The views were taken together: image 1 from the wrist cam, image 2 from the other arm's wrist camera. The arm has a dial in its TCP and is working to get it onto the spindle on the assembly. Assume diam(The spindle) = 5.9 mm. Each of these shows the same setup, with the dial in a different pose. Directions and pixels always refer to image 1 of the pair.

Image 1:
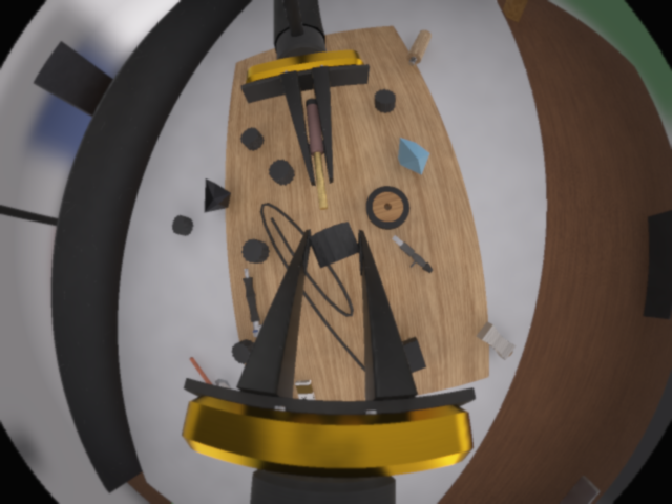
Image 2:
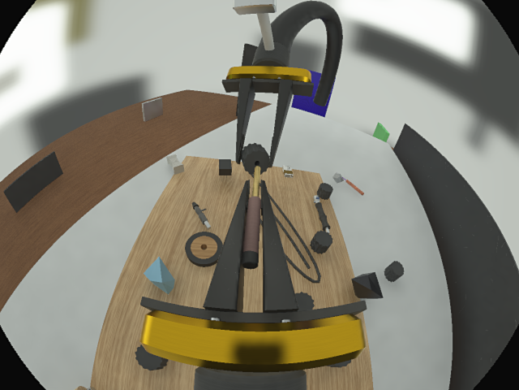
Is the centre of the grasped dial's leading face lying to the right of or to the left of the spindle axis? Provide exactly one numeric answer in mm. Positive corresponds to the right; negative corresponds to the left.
1.5

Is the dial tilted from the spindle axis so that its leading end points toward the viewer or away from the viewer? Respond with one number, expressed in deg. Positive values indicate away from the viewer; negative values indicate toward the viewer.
-5

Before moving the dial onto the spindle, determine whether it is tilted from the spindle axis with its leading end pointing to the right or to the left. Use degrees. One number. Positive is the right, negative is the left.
-15
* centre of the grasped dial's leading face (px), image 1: (328, 230)
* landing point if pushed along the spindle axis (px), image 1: (326, 210)
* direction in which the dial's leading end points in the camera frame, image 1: [-0.38, -0.92, 0.07]

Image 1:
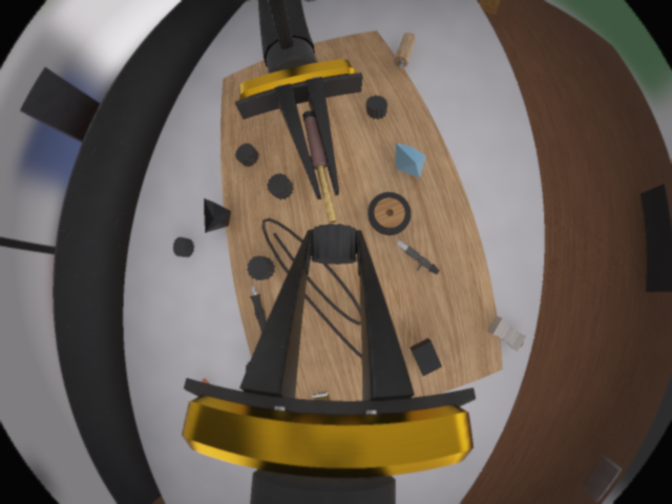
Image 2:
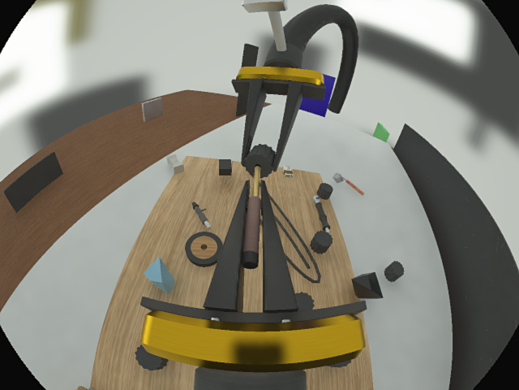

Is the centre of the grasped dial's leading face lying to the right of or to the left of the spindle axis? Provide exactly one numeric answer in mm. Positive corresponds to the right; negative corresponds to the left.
0.0

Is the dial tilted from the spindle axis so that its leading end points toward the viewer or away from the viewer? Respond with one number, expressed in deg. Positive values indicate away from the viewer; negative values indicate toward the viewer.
1

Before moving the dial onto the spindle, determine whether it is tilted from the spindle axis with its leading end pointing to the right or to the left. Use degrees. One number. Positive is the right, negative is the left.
13
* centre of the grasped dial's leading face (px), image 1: (334, 230)
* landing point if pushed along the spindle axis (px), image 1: (332, 222)
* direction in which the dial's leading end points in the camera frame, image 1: [0.02, -0.98, 0.21]

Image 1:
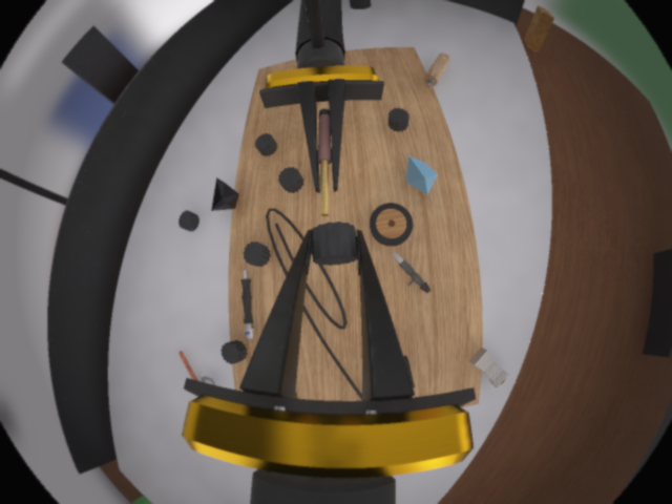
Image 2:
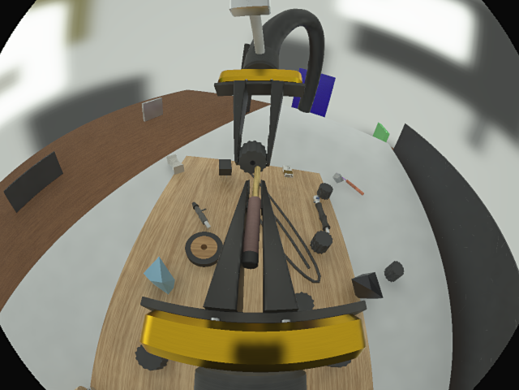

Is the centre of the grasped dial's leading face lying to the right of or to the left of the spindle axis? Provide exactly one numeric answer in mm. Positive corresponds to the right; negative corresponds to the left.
6.0

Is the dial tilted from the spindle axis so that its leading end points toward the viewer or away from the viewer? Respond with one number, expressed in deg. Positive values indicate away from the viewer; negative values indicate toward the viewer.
2

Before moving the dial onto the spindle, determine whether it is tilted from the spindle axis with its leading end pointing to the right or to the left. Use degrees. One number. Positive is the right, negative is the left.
-3
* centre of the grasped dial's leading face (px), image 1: (333, 229)
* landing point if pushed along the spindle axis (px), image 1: (333, 215)
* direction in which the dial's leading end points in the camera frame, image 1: [-0.07, -0.96, 0.28]

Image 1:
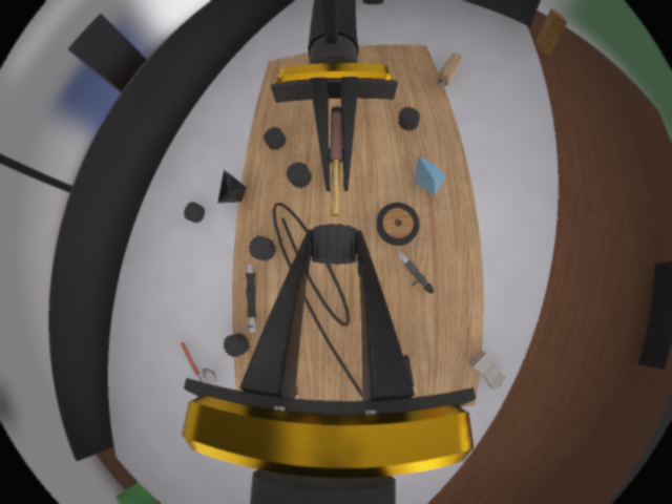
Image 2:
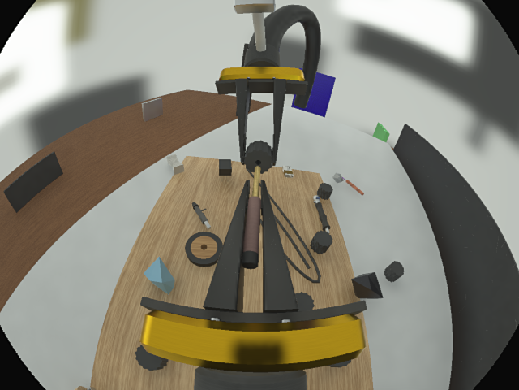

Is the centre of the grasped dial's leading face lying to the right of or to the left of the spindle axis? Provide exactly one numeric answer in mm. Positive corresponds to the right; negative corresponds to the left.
0.0

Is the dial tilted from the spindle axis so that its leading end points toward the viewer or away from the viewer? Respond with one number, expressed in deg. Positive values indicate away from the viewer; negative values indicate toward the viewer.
0

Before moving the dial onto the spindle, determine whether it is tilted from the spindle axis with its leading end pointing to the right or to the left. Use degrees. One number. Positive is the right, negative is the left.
0
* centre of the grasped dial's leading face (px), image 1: (334, 230)
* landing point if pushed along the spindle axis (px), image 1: (334, 214)
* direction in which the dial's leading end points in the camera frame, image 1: [0.02, -0.98, 0.21]

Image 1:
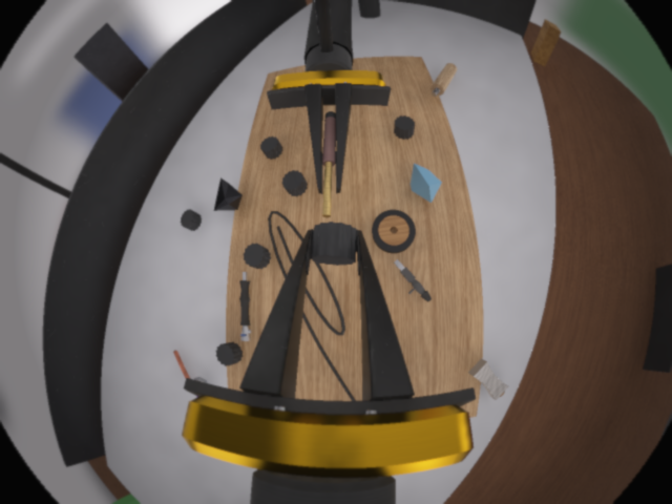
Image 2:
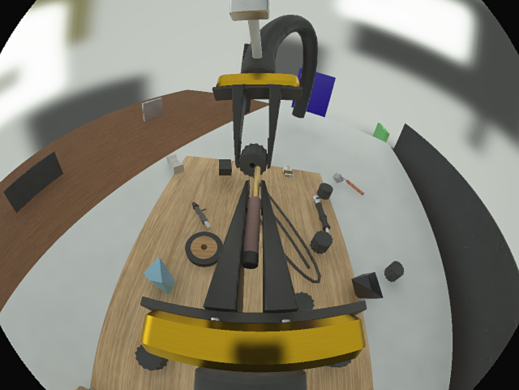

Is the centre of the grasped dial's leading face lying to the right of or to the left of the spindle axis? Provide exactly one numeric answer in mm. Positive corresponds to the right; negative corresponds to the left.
6.5

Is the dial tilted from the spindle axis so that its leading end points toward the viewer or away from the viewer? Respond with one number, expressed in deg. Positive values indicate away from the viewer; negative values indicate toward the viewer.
0

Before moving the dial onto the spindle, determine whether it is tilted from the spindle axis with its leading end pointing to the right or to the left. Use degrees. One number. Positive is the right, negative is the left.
3
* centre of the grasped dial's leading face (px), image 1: (335, 229)
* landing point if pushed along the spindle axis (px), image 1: (335, 217)
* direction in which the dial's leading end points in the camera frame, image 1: [0.07, -0.96, 0.27]
